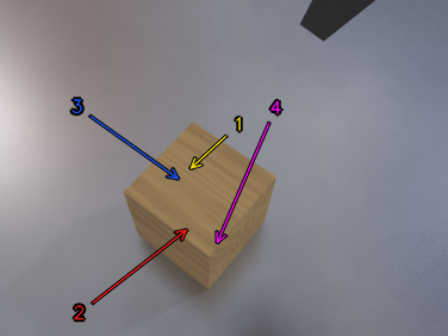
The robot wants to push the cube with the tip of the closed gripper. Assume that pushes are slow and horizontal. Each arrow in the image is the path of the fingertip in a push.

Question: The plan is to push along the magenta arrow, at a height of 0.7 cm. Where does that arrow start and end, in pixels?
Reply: From (269, 123) to (217, 242)

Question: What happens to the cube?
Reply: It slides, and turns clockwise by about 55° (seen from above).
